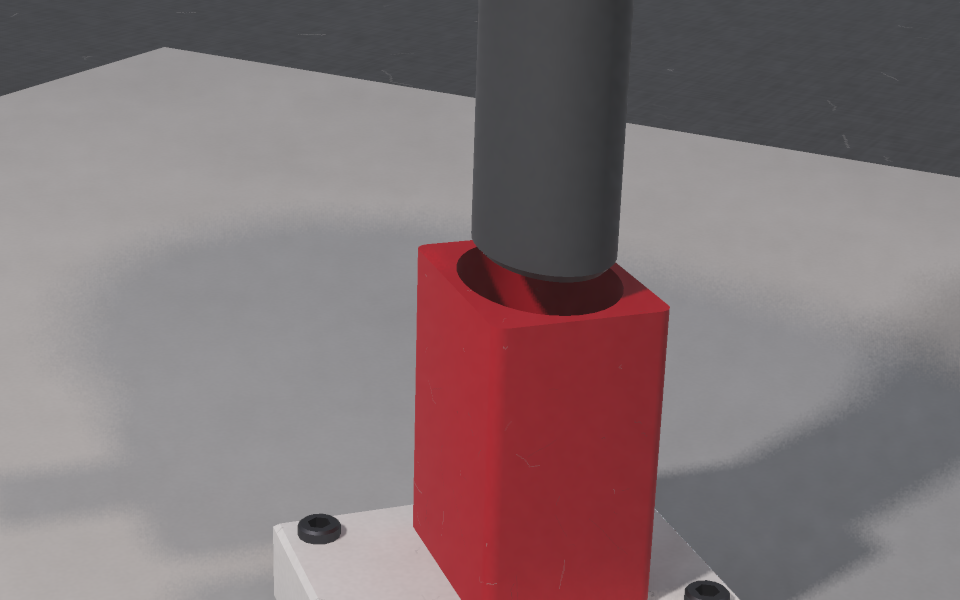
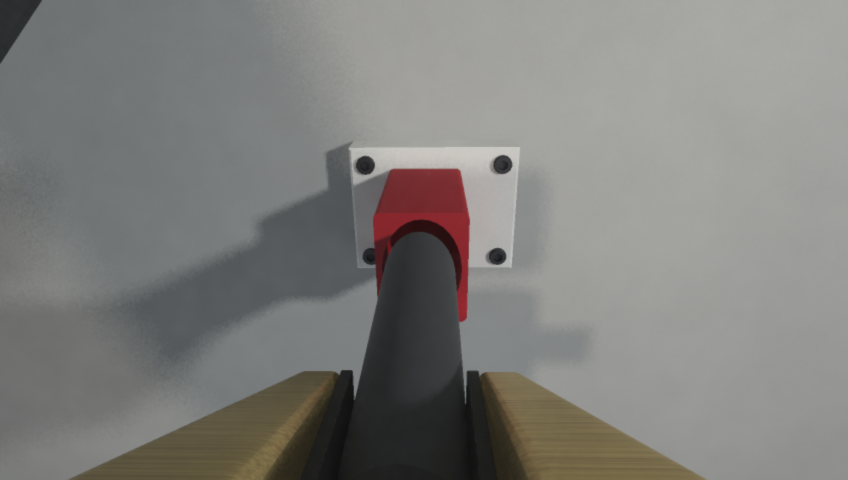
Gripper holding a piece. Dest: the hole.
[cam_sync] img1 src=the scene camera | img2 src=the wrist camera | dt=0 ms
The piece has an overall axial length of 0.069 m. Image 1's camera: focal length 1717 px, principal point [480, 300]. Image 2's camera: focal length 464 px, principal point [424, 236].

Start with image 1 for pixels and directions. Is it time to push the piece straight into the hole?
Yes. It's lined up and straight, so guide it straight in.

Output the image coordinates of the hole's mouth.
[538, 276]

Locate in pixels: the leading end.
[542, 251]

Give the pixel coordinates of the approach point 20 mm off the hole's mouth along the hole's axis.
[545, 129]

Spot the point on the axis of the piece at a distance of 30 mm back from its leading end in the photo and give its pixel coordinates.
[553, 25]

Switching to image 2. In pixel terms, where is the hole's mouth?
[421, 270]

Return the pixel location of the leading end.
[420, 276]

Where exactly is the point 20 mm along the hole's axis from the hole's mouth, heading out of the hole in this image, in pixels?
[419, 311]

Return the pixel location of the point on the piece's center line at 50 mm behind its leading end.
[409, 428]

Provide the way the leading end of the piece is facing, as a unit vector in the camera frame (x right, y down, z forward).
[0.02, -0.39, 0.92]

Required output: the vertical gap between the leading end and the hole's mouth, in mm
3.4 mm

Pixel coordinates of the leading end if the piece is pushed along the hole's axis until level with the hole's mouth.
[420, 270]

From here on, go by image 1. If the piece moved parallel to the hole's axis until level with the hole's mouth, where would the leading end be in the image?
[541, 276]
